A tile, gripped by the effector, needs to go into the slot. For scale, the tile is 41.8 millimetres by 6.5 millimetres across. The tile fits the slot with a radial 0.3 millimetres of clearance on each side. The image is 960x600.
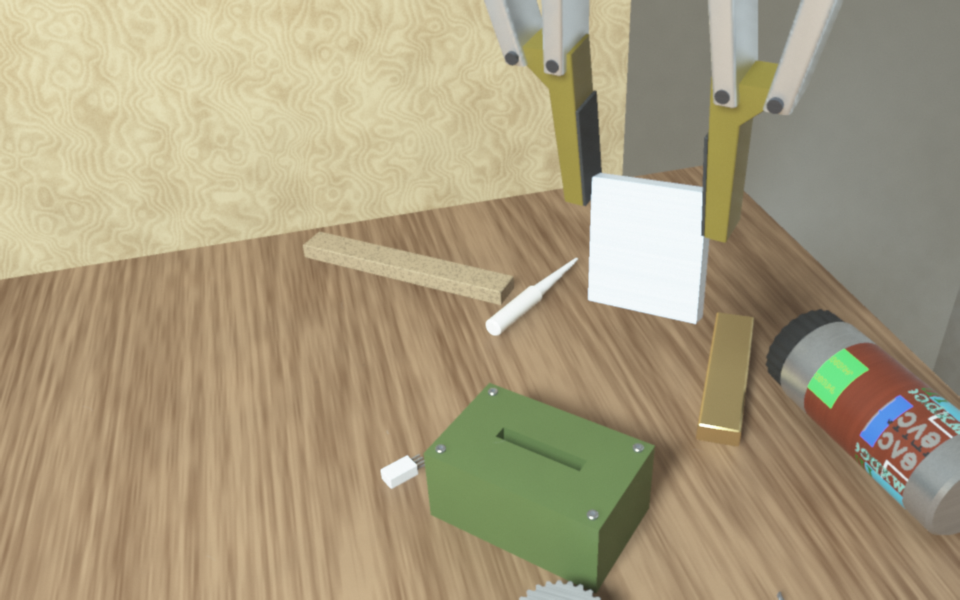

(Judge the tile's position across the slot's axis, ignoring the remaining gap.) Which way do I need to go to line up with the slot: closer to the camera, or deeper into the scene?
Deeper into the scene.

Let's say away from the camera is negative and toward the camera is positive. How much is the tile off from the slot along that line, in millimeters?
+16 mm

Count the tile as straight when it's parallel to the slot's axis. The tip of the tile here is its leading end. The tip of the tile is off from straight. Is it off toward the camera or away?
toward

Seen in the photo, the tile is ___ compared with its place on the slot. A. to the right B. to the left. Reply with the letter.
A

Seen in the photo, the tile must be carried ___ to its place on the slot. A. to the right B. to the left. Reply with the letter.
B
